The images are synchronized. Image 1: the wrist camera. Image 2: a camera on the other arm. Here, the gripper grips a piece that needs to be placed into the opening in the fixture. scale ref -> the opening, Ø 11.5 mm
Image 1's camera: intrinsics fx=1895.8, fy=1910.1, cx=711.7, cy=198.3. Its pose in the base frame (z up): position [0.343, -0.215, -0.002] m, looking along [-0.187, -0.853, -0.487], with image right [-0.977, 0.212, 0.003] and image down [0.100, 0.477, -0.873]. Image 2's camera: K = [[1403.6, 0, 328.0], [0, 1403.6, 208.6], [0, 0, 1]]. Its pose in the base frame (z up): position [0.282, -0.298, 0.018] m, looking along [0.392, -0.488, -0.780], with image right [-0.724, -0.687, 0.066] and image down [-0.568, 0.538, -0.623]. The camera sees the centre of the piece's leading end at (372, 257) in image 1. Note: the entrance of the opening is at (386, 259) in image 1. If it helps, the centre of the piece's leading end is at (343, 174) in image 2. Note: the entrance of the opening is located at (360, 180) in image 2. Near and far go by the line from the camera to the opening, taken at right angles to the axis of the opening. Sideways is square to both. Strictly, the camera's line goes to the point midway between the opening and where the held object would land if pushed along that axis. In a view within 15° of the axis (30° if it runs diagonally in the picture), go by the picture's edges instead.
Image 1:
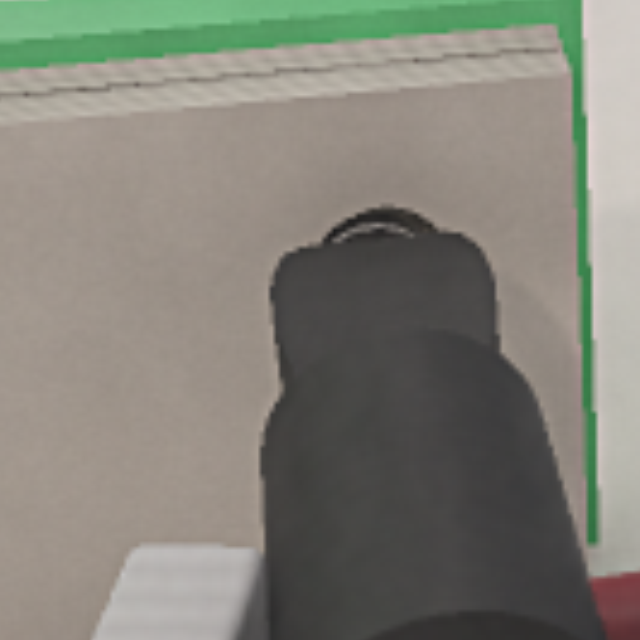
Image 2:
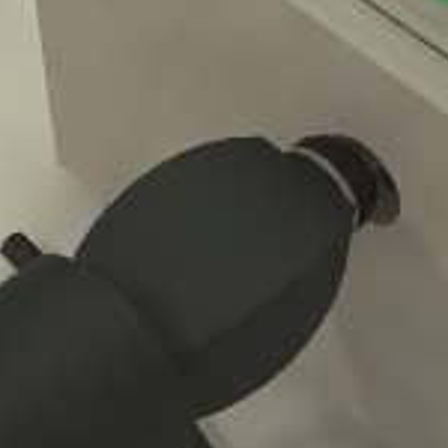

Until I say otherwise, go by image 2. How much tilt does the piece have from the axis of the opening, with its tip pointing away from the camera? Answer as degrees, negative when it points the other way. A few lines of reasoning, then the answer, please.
If it were straight, the piece would be seen about 59° from end-on
It's seen about 57° from end-on
Its rear end leans 59 - 57 = 2° towards the camera, so its tip points away from the camera
Answer: 2
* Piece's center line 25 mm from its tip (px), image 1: (396, 397)
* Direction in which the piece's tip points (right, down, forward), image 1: [-0.23, -0.44, 0.87]
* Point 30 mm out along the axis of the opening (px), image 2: (150, 345)
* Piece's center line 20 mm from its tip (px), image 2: (209, 278)
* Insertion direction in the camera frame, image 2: [0.69, -0.54, 0.49]
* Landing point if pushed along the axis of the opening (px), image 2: (351, 167)
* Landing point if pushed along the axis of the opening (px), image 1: (371, 250)
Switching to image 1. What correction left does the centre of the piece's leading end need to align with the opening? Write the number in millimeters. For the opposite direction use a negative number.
-1.3
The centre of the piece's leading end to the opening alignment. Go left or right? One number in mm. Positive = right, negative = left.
1.3
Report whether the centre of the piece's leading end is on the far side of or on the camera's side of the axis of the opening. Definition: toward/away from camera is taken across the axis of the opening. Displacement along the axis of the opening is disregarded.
Camera's side
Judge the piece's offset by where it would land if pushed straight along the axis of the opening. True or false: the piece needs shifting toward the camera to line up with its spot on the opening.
False
